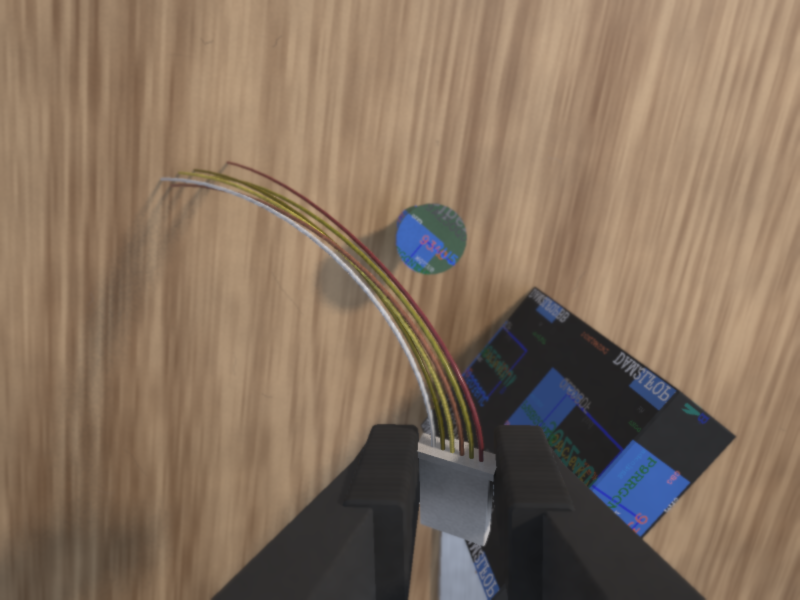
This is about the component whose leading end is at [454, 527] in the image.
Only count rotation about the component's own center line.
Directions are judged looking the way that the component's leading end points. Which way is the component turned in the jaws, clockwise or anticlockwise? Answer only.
clockwise

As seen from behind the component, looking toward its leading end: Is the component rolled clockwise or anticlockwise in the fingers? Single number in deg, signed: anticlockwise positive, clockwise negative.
-19.4

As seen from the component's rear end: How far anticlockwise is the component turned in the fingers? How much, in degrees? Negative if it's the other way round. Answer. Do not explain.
-19.4

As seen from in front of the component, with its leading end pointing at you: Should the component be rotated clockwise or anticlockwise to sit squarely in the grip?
clockwise
